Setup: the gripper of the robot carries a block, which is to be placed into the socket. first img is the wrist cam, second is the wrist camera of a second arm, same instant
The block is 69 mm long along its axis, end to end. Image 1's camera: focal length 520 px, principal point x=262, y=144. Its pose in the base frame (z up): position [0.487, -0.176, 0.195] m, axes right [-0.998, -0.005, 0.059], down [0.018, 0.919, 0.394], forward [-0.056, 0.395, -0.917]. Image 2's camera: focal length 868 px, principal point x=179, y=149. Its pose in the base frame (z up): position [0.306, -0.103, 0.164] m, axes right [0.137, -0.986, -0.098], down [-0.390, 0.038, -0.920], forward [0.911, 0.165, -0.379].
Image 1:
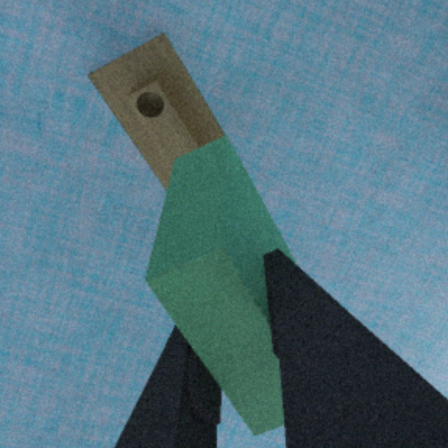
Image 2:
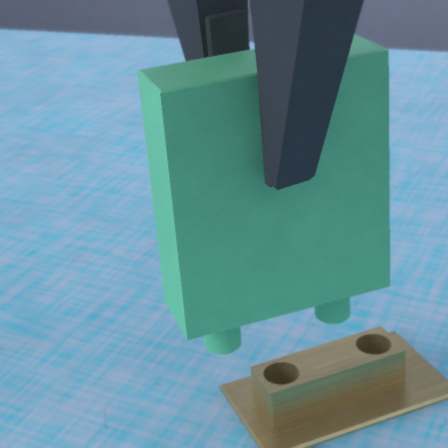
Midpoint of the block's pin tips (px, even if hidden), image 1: x=237, y=196
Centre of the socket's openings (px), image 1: x=171, y=137
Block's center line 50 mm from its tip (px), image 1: x=239, y=294
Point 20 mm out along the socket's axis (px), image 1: x=165, y=159
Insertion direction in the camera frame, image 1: [-0.06, -0.39, 0.92]
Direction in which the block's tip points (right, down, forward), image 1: [-0.05, -0.39, 0.92]
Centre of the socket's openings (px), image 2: x=328, y=358
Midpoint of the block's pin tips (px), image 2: x=278, y=330
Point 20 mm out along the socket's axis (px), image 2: x=325, y=297
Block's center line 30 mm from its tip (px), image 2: x=272, y=220
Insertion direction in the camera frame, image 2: [0.10, 0.92, 0.38]
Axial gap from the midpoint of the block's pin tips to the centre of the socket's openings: 26.1 mm
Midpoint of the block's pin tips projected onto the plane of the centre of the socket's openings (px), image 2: x=284, y=416
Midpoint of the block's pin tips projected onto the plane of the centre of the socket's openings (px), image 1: x=236, y=163
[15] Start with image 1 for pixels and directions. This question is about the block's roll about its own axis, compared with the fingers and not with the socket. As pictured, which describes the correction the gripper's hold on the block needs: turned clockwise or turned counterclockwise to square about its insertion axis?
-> It needs to be turned counterclockwise.
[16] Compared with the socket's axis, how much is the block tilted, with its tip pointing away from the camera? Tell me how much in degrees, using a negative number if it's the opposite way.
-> 0
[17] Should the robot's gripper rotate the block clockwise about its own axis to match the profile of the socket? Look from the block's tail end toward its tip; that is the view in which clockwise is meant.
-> No
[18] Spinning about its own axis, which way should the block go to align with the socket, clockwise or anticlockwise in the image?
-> It should go anticlockwise.
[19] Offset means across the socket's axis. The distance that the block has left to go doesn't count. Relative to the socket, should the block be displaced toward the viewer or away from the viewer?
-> Toward the viewer
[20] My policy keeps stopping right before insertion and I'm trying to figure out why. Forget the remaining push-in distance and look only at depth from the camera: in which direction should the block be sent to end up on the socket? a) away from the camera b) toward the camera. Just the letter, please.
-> b
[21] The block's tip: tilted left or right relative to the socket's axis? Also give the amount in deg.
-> 0°
